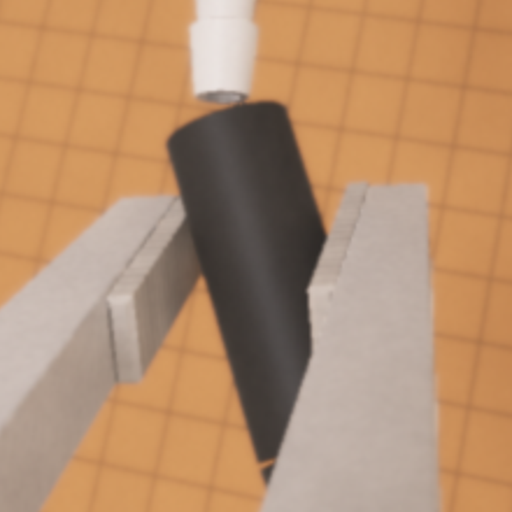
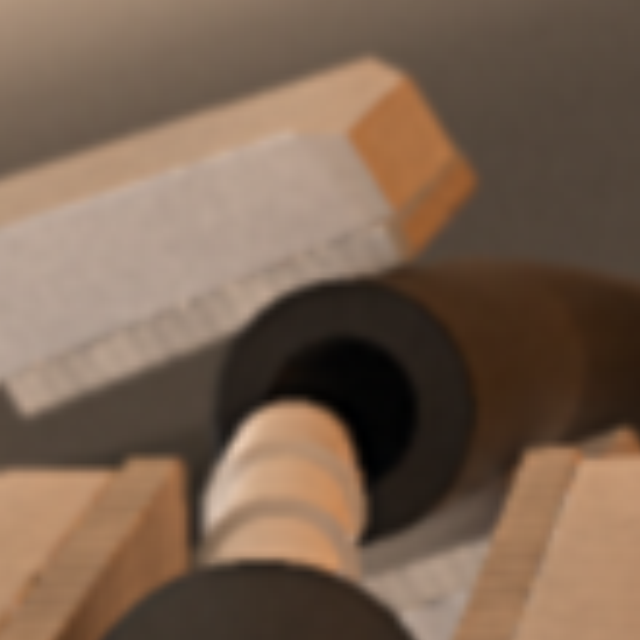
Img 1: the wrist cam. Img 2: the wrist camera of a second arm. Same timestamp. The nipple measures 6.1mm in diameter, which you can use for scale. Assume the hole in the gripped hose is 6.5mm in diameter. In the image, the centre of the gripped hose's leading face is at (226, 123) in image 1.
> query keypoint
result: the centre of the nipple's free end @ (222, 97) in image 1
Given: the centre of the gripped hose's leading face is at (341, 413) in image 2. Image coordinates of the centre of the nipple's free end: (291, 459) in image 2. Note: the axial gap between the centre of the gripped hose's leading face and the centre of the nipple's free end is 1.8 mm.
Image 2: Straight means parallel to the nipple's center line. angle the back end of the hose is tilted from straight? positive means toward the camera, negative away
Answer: -13°

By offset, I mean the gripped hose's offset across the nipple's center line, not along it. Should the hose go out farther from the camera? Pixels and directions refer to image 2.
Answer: Yes

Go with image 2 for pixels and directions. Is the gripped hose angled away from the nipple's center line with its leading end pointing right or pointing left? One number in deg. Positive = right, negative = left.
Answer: -13
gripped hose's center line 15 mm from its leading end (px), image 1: (274, 283)
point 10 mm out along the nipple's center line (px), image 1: (218, 209)
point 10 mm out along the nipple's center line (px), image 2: (301, 384)
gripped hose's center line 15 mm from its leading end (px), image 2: (416, 387)
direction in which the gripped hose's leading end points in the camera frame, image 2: [-0.03, -0.08, -1.00]
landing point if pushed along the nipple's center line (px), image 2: (340, 426)
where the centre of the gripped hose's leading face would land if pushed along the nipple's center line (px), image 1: (226, 104)
